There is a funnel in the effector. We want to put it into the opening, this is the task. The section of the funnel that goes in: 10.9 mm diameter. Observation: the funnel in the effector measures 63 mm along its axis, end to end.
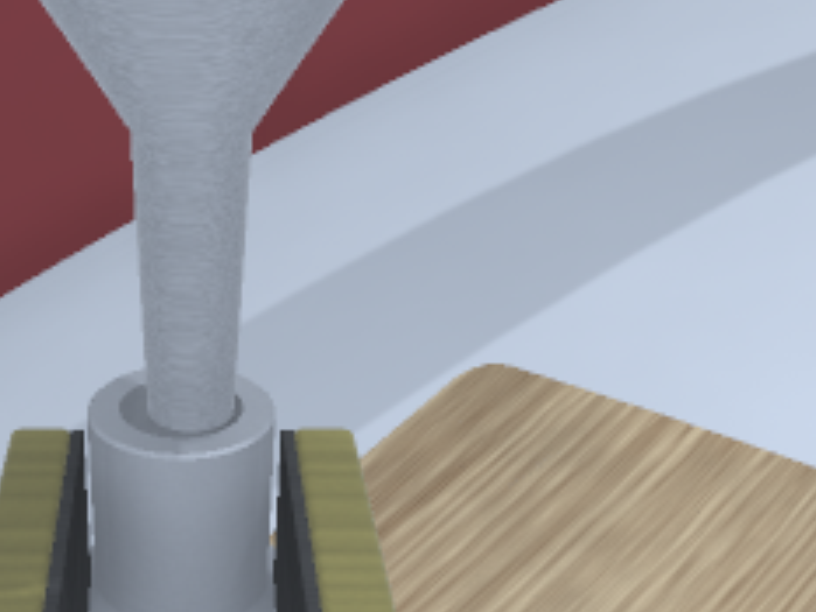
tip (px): [190, 408]
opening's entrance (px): [180, 406]
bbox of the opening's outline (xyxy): [119, 377, 243, 438]
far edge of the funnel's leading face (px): [190, 387]
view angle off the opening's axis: 60°
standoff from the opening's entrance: 1.1 mm
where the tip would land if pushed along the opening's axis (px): [190, 418]
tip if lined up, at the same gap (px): [180, 396]

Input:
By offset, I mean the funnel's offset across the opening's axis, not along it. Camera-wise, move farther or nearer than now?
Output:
Farther

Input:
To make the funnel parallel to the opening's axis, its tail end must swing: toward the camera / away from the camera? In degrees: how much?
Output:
away, 1°

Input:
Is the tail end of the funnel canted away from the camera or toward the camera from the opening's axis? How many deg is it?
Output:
toward, 1°
